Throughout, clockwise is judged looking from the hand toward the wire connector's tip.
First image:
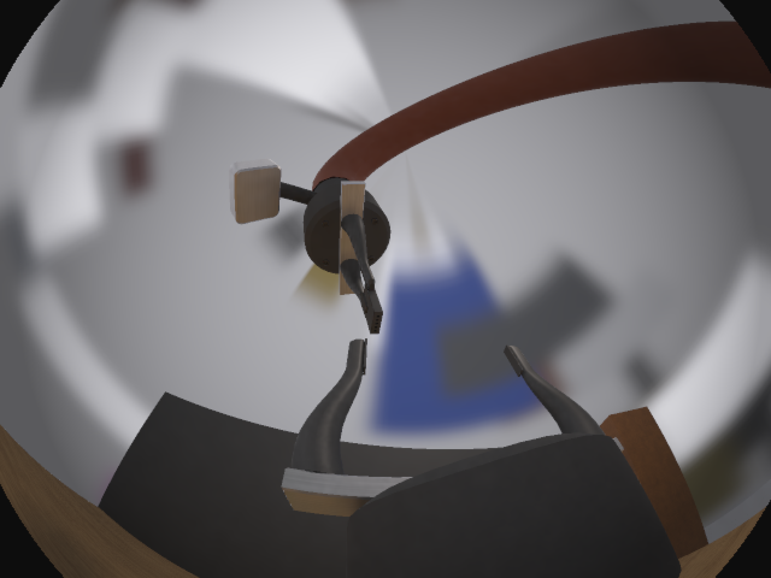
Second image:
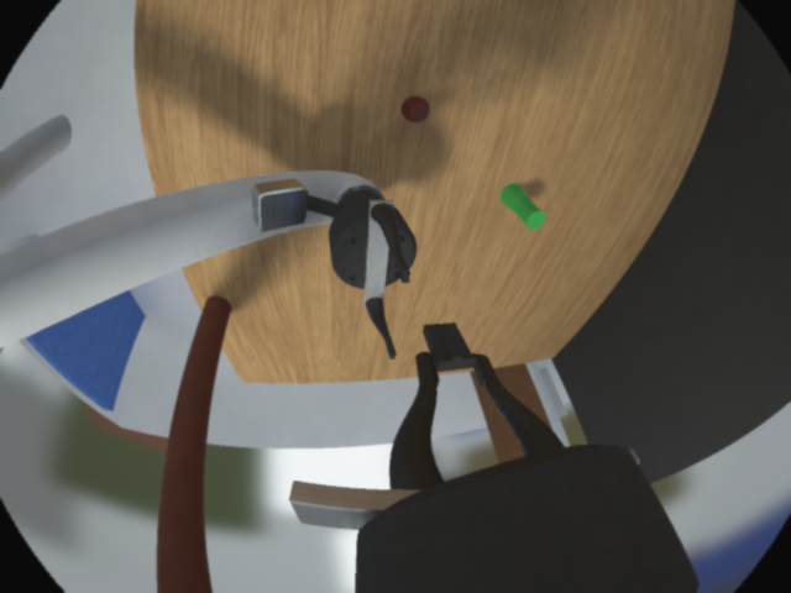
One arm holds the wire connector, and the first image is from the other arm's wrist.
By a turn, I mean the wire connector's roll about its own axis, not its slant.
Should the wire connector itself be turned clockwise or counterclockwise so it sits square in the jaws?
clockwise
